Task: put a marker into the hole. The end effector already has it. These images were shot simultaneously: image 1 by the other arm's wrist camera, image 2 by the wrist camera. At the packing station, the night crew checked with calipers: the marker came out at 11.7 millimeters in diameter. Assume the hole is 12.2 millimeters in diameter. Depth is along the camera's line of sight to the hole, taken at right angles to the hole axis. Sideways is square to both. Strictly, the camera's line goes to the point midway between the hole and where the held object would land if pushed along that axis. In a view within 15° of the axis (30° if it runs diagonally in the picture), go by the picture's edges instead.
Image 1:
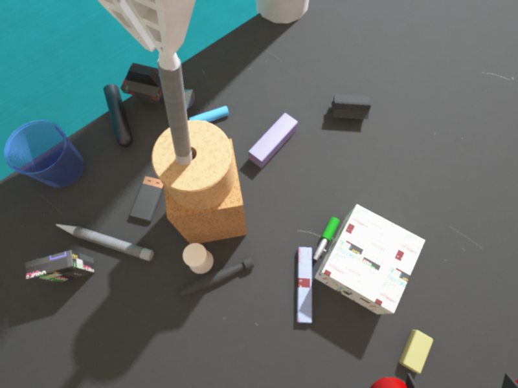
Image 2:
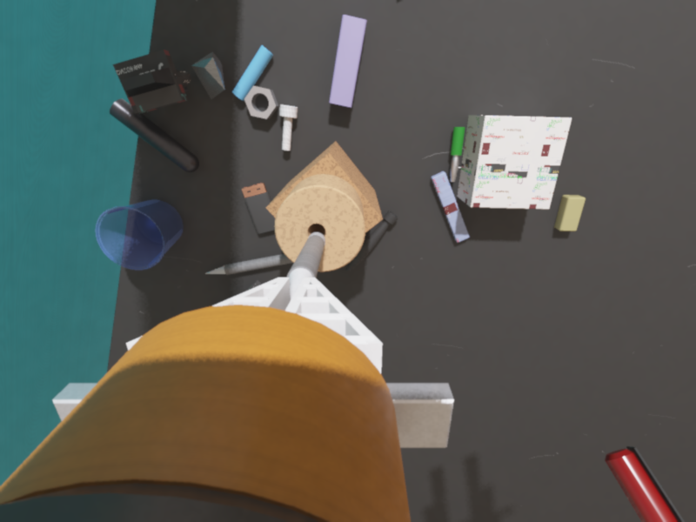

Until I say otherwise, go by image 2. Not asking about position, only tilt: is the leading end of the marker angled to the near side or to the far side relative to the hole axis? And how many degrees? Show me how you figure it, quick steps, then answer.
If it were straight, the marker would be seen about 20° from end-on
It's seen about 11° from end-on
Its back end leans 20 - 11 = 9° to the near side, so its leading end points to the far side
=> Far side, 9°
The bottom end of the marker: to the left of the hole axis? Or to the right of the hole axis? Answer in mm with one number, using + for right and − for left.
+1.6
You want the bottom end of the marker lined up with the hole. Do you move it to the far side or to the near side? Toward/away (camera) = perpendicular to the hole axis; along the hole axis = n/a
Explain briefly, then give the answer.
Image 2: leading end at [316, 240], hole at [316, 232]
Image 1: leading end at [184, 159], hole at [188, 153]
Let g be the gap along the axis, d the offset away from image 2's camera, and s the offset to the right in image 2
s ≈ 1.6 mm
In image 2 it looks 5.4 mm out along the axis: 0.32 g + 0.95 d - 0.01 s = 5.4
In image 1 it looks -2.5 mm out along the axis: 0.47 g - 0.3 d - 0.83 s = -2.5
Solving: g = 0.9 mm, d = 5.4 mm
=> Near side
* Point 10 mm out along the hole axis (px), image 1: [186, 147]
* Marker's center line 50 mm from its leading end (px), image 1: [177, 115]
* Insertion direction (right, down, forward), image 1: [0.00, 0.34, 0.94]
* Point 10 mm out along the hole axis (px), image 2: [315, 237]
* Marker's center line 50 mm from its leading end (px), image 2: [309, 257]
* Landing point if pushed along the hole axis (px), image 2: [316, 240]
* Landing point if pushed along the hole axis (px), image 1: [184, 159]
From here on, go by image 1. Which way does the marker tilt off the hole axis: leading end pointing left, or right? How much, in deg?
Left, 8°
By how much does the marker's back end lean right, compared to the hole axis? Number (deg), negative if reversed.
+8
